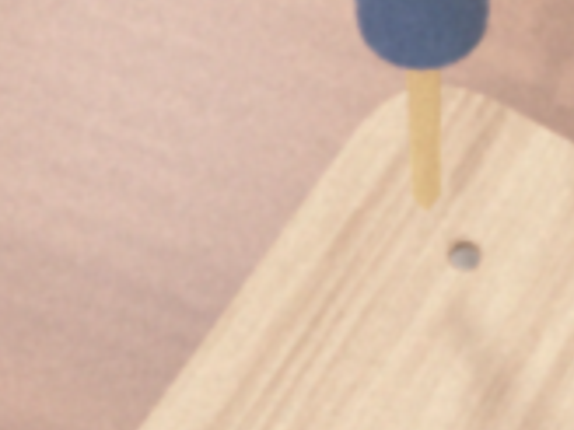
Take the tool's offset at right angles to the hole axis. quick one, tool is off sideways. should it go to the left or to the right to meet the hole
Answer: to the right
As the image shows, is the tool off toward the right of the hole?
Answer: No
